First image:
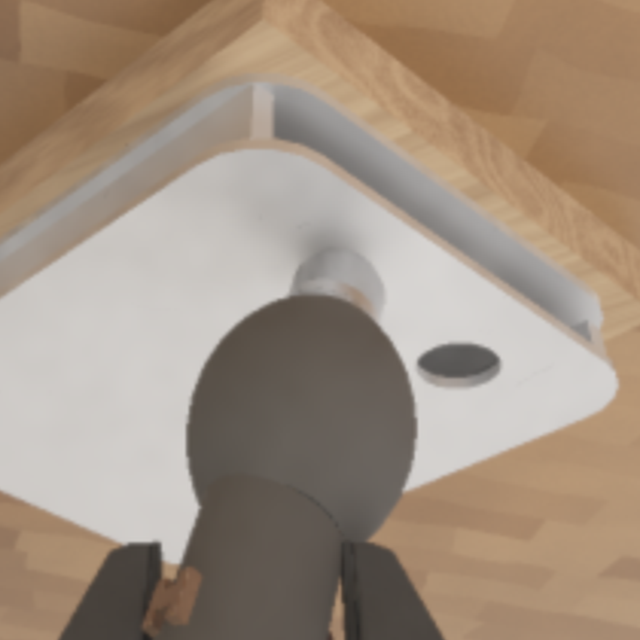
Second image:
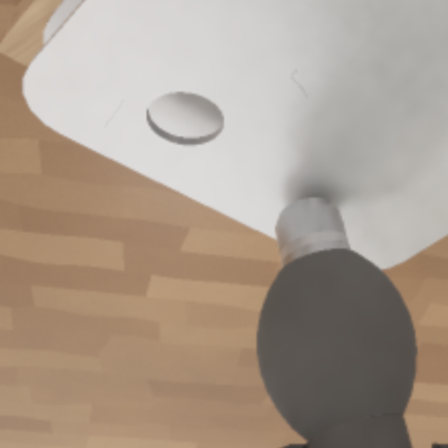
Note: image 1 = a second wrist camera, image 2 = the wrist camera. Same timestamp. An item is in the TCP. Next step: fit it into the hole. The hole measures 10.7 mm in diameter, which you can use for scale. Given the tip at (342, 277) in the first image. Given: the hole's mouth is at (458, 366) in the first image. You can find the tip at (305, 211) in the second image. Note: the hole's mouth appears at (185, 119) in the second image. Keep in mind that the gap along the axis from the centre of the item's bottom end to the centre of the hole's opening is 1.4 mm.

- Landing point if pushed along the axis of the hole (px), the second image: (305, 204)

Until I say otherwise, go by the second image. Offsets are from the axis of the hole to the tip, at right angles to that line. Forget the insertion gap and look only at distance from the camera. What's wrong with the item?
Too far from the camera.

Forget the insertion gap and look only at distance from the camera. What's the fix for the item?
Move it toward the camera.
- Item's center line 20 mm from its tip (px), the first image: (304, 415)

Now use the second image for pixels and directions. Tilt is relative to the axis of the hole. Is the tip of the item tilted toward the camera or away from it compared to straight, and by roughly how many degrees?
Toward the camera, 9°
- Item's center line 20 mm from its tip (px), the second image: (334, 336)
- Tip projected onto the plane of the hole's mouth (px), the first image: (342, 266)

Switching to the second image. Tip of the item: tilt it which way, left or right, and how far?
14° to the right

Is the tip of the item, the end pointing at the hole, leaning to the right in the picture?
No
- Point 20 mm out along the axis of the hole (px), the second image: (162, 239)

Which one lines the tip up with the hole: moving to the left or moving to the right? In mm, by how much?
Left, 18.8 mm

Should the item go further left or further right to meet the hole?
left

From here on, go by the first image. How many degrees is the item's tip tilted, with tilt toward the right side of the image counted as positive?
11°

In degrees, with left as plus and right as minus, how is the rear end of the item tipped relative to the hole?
+11°

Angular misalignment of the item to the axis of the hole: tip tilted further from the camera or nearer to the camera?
Further

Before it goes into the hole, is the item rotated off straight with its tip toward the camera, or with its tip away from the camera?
It's rotated with its tip away from the camera.

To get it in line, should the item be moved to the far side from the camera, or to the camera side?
To the far side from the camera, 21.6 mm.

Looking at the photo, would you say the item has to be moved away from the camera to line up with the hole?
Yes
